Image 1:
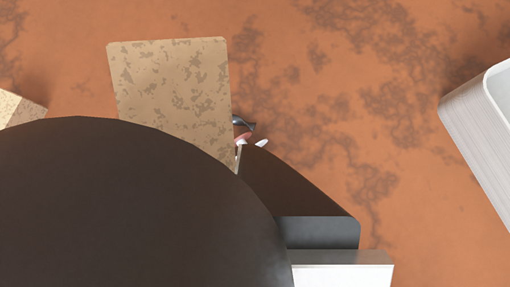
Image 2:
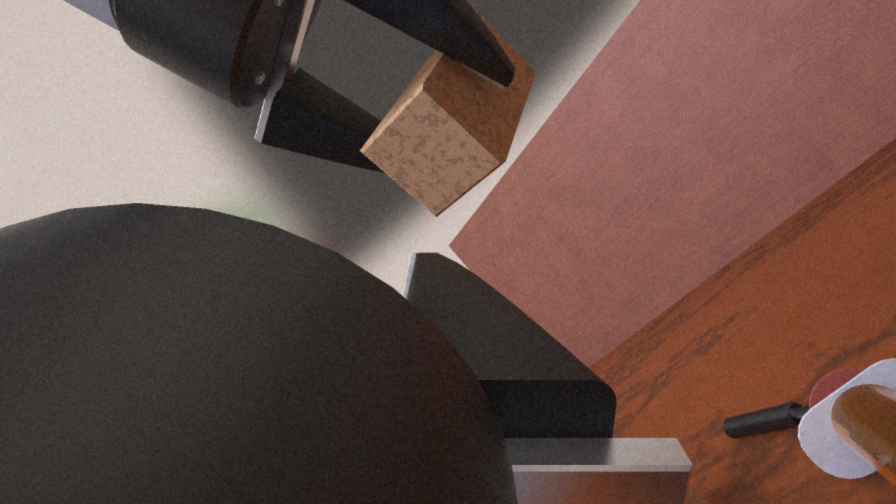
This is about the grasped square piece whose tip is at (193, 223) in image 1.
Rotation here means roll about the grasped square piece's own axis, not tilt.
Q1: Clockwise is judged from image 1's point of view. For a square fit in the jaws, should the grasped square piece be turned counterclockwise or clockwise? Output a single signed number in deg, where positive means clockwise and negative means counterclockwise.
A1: +14
